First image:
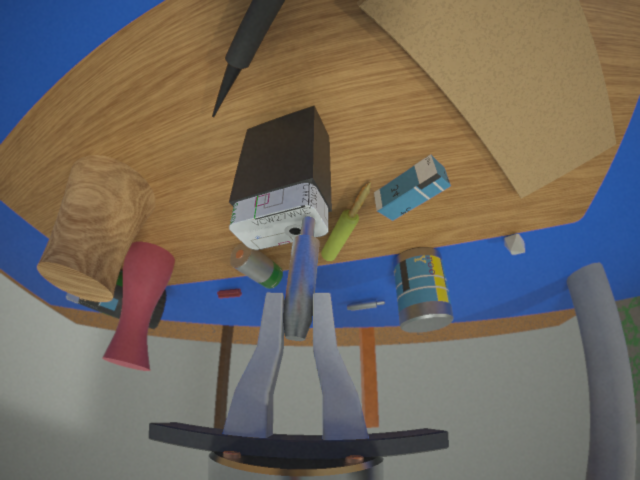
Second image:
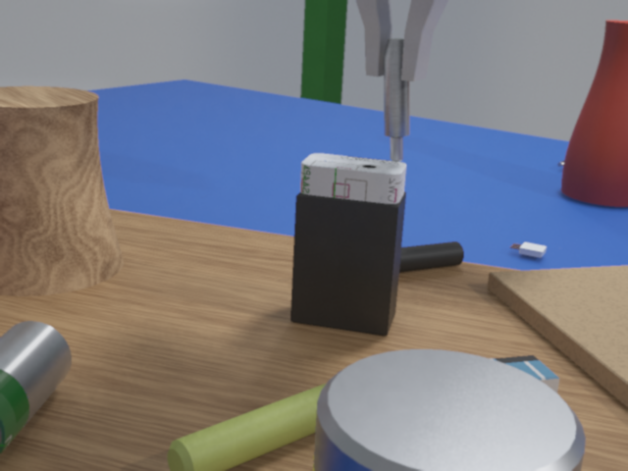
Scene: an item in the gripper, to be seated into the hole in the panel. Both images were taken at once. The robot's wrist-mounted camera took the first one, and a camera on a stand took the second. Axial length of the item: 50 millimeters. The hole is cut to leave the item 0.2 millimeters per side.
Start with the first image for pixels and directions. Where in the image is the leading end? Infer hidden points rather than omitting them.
(309, 218)
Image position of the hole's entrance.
(295, 231)
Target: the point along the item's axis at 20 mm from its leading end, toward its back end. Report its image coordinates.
(303, 262)
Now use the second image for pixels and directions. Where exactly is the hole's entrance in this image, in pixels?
(369, 166)
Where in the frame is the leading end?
(396, 160)
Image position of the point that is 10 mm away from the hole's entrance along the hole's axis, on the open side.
(371, 142)
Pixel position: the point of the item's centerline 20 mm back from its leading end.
(396, 113)
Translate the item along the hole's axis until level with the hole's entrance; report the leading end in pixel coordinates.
(396, 164)
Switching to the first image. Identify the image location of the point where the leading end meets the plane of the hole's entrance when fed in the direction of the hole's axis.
(309, 215)
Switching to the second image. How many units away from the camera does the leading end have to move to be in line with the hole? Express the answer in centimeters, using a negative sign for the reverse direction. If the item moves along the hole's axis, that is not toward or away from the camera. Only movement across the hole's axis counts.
-0.70
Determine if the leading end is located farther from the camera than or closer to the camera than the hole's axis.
Farther
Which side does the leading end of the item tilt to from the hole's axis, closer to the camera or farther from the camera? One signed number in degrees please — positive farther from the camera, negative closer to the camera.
0
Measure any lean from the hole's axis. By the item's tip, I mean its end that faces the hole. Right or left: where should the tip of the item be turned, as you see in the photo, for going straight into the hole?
left
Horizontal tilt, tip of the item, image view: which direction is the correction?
Left
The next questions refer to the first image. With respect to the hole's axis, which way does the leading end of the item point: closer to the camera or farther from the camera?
Closer
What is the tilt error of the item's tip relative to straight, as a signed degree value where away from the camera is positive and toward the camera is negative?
-2°
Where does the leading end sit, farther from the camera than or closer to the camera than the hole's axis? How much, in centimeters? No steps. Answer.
1.19 cm closer
